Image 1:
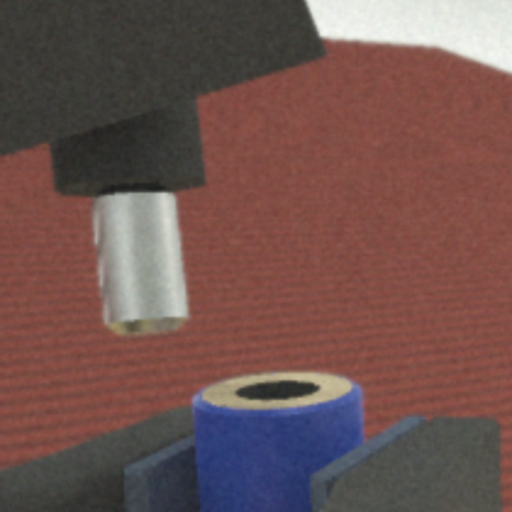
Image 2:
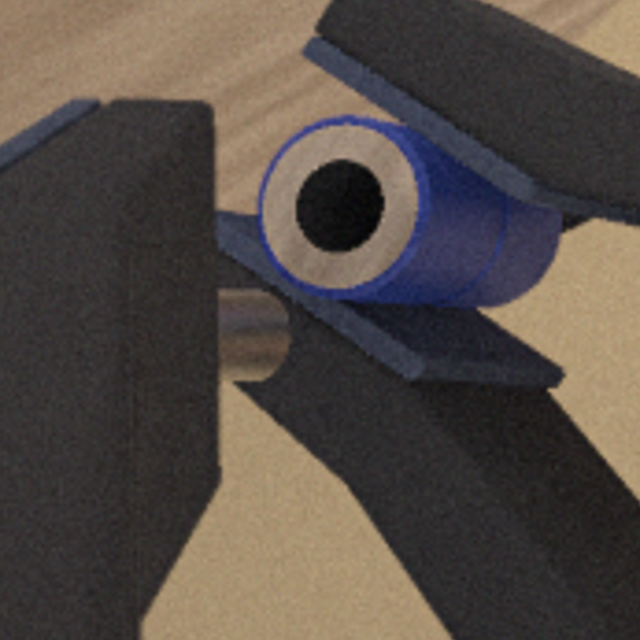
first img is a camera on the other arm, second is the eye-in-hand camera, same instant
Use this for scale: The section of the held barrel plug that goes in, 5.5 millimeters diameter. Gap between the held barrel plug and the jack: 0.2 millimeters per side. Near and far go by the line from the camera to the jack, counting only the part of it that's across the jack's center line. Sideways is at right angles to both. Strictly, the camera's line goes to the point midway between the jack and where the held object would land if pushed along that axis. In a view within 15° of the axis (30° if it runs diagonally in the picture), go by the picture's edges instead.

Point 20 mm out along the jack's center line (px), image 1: (262, 132)
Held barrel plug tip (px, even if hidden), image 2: (266, 336)
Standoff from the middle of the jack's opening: 4.9 mm
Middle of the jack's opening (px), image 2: (340, 206)
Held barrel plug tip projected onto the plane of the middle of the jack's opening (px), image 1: (153, 395)
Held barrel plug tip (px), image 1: (148, 332)
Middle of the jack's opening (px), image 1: (278, 390)
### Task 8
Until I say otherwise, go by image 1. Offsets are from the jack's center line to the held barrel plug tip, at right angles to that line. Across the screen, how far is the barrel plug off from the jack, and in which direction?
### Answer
8.5 mm to the left
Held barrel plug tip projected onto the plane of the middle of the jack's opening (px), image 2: (302, 337)
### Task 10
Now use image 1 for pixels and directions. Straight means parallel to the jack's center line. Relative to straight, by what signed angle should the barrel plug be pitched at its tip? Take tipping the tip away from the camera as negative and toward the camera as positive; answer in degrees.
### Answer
-17°
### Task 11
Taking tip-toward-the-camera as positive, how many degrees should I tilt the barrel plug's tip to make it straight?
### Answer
-17 degrees
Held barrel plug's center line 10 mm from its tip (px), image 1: (133, 200)
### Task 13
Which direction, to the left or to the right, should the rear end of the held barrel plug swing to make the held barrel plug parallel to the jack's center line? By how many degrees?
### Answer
Right, 2 degrees
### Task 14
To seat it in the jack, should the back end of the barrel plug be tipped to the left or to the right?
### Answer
right
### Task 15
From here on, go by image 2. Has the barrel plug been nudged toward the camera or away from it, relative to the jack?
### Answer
Away from it
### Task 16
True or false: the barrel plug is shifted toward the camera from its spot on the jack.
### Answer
False
